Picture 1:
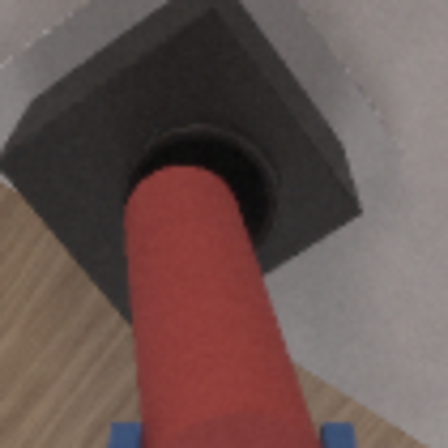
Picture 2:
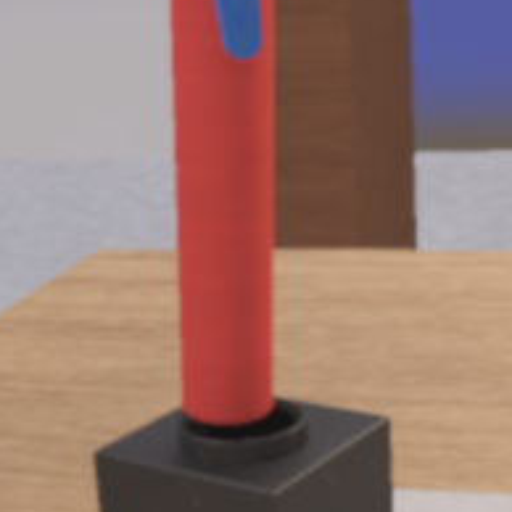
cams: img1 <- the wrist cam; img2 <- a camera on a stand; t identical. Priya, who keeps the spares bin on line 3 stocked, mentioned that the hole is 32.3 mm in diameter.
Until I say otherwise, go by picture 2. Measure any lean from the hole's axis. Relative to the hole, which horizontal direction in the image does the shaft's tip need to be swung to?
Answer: Right

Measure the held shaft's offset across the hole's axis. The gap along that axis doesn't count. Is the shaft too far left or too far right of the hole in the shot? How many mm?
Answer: Left, 3.9 mm

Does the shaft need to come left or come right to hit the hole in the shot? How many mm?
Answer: Right, 3.9 mm

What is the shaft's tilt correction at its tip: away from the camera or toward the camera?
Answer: The tip needs 6° toward the camera.

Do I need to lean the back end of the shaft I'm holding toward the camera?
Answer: No.

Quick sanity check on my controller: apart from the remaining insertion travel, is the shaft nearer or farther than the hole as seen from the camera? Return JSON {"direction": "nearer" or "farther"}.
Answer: {"direction": "farther"}

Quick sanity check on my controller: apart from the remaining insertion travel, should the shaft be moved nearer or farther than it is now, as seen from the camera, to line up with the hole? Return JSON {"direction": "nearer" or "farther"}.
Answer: {"direction": "nearer"}

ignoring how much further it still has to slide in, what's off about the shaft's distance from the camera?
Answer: it's too far
